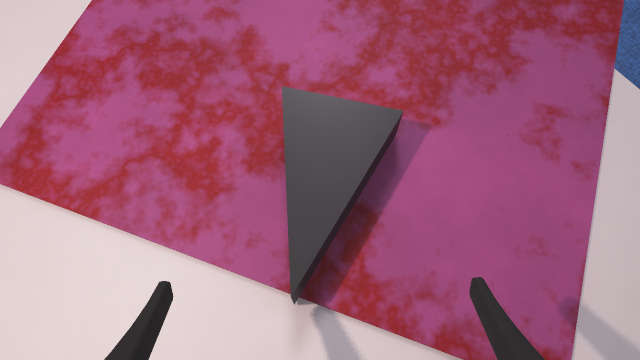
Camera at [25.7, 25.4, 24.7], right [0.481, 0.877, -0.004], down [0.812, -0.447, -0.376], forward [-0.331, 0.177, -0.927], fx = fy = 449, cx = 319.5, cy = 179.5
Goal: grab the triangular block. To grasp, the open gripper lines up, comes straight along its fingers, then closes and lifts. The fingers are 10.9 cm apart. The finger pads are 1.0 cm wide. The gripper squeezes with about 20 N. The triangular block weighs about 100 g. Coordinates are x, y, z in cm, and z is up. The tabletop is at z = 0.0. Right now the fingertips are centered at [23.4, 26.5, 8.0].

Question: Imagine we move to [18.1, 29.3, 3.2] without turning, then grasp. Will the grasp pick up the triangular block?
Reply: No

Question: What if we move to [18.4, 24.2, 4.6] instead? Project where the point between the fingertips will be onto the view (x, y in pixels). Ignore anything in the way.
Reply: [224, 227]

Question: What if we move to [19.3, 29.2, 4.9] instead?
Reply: [328, 191]

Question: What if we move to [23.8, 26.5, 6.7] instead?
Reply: [325, 300]

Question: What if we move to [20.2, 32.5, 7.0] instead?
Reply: [406, 156]

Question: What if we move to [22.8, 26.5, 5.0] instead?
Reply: [314, 286]

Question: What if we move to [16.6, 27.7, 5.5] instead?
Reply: [272, 155]

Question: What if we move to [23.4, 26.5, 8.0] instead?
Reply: [320, 287]
